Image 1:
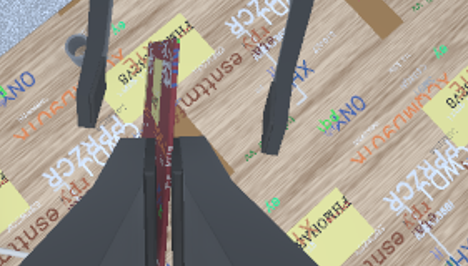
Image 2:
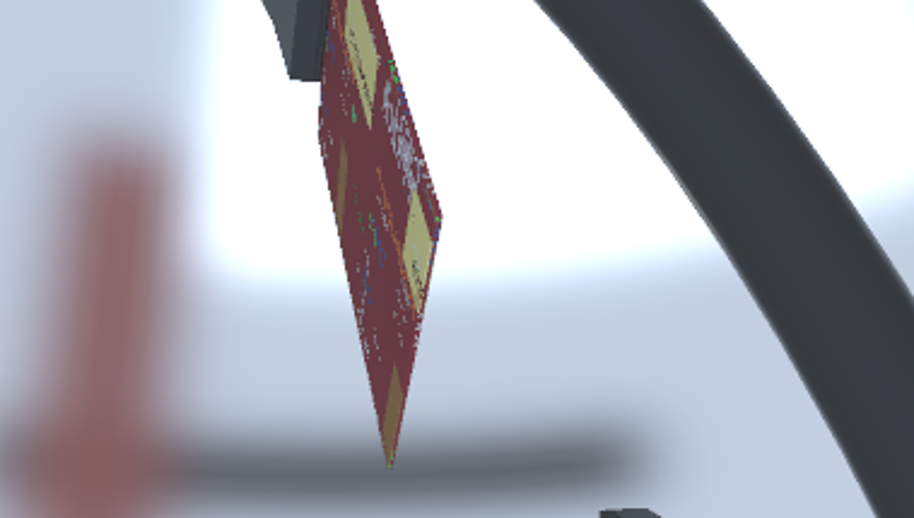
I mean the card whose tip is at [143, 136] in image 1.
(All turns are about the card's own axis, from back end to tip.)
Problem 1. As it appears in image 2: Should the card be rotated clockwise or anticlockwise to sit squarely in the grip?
Clockwise

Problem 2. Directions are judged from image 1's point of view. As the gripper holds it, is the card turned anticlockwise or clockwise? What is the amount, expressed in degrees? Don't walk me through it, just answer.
5° clockwise
